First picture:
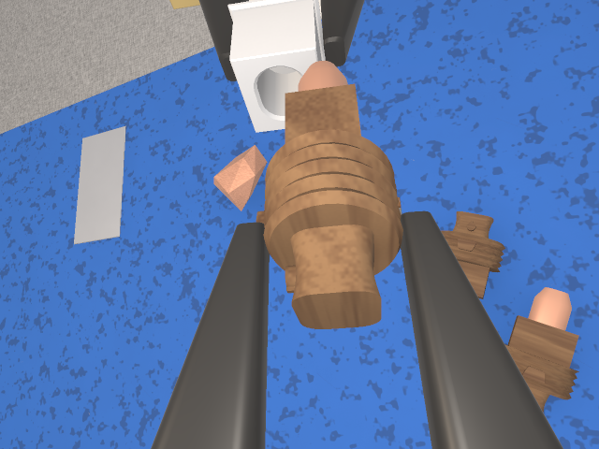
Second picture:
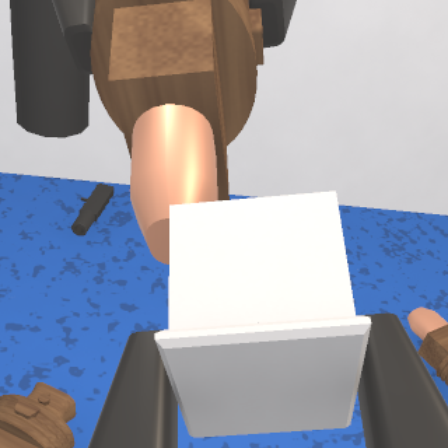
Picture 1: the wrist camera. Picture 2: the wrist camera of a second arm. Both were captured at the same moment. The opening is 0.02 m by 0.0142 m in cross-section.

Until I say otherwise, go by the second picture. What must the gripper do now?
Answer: Shift the grasped fitting 13.2 mm to the right and 4.0 mm further from the camera. Then slide it straight in.
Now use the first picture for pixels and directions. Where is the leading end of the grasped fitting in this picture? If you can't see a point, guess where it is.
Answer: (322, 77)
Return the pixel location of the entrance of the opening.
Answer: (282, 95)
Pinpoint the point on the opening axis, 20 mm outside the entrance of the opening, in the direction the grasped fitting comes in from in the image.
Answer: (282, 145)
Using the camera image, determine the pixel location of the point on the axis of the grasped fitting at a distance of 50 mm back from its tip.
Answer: (332, 226)
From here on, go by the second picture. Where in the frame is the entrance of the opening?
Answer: (256, 257)
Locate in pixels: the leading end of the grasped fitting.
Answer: (175, 242)
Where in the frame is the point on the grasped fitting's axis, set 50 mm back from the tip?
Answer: (176, 44)
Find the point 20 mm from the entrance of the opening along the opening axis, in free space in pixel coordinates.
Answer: (250, 169)
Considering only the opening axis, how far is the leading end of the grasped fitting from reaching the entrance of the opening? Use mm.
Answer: 0.6 mm
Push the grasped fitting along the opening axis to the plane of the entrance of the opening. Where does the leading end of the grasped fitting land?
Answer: (175, 245)
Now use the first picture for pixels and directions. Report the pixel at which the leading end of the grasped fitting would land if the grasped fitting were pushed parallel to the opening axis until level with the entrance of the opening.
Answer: (322, 76)
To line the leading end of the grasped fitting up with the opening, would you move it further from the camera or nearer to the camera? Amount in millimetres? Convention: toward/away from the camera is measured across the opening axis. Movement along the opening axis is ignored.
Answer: Further, 6.6 mm
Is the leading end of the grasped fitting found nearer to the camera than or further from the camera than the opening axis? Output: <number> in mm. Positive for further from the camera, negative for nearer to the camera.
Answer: -6.6
